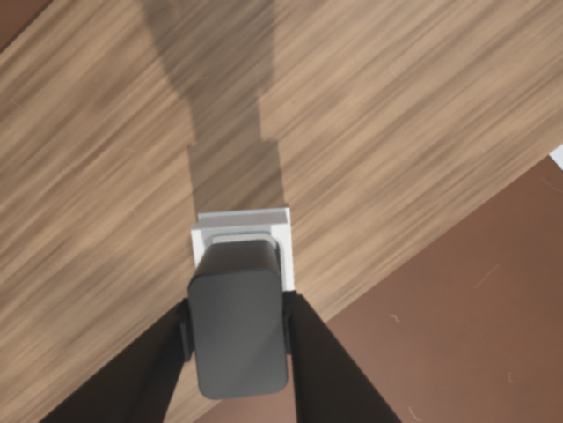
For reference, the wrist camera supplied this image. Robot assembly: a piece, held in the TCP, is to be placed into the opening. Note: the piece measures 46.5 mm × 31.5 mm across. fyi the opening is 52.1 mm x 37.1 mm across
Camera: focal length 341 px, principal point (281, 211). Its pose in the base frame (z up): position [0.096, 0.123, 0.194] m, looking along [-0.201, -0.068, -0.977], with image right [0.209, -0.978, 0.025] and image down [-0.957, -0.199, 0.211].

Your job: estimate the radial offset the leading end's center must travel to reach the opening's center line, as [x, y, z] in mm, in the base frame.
[-3.3, -0.7, 0.0]
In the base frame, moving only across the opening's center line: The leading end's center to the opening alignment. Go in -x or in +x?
-x
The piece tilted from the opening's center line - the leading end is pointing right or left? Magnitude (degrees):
left, 2.6 deg
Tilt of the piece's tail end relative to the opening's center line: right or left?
right
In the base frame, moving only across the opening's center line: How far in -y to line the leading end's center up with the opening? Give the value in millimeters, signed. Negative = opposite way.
1
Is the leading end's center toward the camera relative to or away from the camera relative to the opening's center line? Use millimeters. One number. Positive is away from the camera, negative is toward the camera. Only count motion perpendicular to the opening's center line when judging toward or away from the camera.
-3
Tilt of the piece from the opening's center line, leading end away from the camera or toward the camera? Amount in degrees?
away, 3.9 deg
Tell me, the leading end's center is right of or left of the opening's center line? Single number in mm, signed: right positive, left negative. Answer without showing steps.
-1
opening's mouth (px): (244, 286)
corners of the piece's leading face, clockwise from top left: (205, 245), (271, 239), (278, 331), (215, 337)
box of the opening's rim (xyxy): [201, 233, 285, 336]
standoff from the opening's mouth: 10 mm
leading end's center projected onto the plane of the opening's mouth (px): (244, 280)
